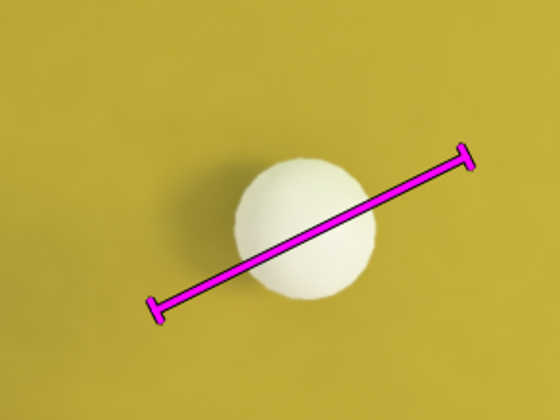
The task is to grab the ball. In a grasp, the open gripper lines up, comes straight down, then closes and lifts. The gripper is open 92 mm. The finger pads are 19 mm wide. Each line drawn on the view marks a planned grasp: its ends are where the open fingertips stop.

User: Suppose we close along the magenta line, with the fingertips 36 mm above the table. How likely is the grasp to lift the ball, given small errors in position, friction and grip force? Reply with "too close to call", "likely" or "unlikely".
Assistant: unlikely
